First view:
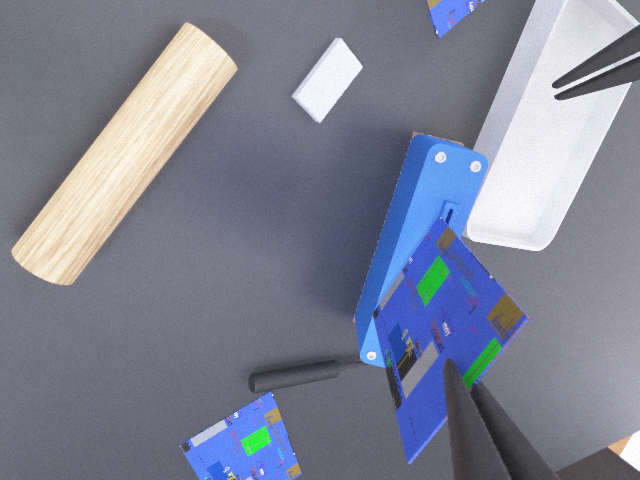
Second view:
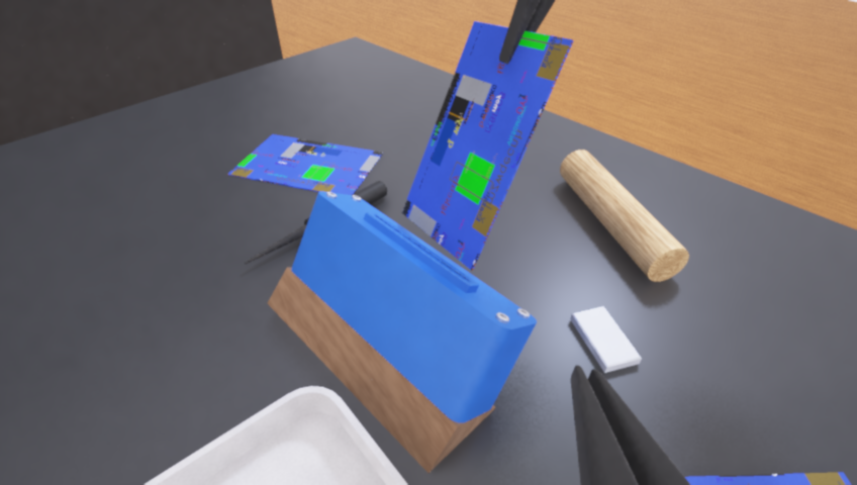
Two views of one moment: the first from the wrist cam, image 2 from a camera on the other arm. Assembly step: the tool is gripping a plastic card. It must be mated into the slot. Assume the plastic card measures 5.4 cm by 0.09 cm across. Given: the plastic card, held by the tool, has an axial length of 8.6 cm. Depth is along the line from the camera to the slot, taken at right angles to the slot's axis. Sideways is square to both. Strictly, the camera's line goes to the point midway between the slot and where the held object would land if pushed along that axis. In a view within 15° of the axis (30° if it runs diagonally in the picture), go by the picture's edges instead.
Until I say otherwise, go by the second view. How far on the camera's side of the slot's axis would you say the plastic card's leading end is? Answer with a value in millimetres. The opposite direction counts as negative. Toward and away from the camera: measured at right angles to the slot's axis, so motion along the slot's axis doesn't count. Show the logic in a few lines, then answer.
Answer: The second view: tip at [433, 239], slot at [418, 245]
The first view: tip at [404, 267], slot at [430, 266]
Let g be the gap along the axis, d the offset away from the second view's camera, and s the offset to the right in the second view
s ≈ 4.6 mm
In the second view it looks 4.8 mm out along the axis: 0.96 g + 0.29 d = 4.8
In the first view it looks -9.6 mm across the axis (right is positive): -0.98 d + 0.2 s = -9.6
Solving: g = 1.8 mm, d = 10.7 mm
Final answer: -10.7

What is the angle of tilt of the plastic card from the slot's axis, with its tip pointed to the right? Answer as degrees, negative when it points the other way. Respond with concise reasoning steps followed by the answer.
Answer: Tip at [433, 239]
50 mm back along its center line: [480, 123]
If it were straight, that would be at [483, 125]
The difference has a component of 3.5 px to the left
At about 2.58 px/mm, that's 3.5 / 2.58 = 1.4 mm
Its tail end leans asin(1.4 / 50) = 2° that way, so its tip points to the right
Final answer: +2

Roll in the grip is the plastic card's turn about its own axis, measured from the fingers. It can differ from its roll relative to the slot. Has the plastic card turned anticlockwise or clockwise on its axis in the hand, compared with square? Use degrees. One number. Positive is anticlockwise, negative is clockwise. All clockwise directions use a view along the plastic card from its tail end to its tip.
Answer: -14

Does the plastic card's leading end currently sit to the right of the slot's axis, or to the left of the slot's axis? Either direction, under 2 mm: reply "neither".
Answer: Right

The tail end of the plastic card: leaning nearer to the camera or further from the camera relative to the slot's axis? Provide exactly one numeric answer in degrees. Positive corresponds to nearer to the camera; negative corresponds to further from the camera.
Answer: 0

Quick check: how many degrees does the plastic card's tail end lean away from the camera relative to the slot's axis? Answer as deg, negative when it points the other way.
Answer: 0

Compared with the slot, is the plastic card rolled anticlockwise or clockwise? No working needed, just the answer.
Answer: Clockwise

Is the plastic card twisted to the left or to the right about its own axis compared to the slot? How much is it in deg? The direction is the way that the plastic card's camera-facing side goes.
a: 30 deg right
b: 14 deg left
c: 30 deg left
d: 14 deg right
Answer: b
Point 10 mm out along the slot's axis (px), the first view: [435, 275]
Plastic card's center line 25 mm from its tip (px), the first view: [416, 292]
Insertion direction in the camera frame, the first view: [0.03, -0.33, 0.94]
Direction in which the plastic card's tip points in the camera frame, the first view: [0.01, -0.35, 0.94]
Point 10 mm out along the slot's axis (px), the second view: [428, 222]
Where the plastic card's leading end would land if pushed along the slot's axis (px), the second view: [432, 243]
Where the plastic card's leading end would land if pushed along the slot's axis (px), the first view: [404, 265]

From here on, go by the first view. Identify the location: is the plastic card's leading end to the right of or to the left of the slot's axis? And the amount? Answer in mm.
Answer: 9.9 mm left

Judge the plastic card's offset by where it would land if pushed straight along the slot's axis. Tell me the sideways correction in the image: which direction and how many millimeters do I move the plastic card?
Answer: Right, 9.9 mm
